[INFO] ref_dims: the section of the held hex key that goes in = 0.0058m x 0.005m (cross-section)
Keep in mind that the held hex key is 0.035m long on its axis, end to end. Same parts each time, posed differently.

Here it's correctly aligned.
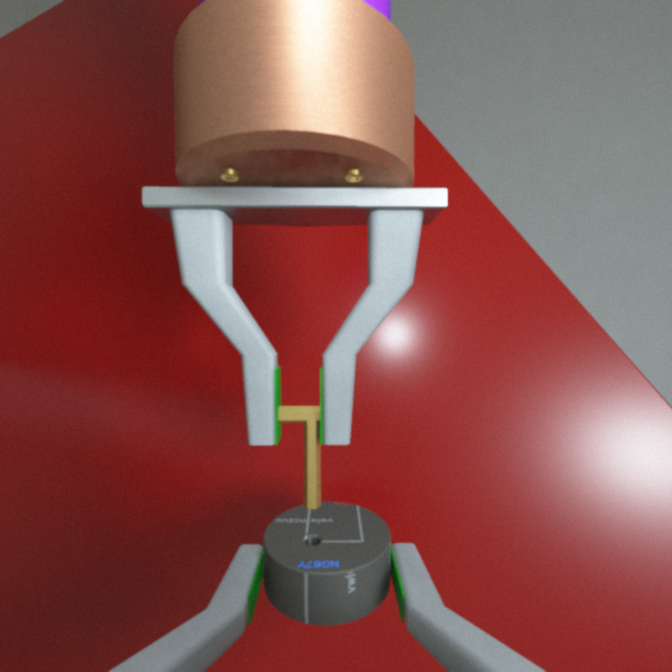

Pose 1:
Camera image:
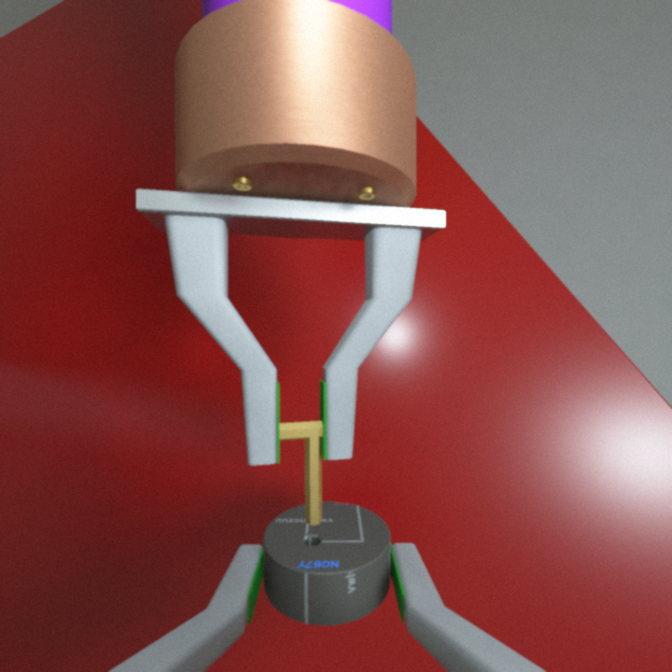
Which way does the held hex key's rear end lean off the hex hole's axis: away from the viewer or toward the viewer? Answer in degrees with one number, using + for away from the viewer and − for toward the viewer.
-3
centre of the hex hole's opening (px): (312, 539)
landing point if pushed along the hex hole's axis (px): (313, 542)
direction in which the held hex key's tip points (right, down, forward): [0.00, 1.00, 0.09]
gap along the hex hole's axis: 7.2 mm
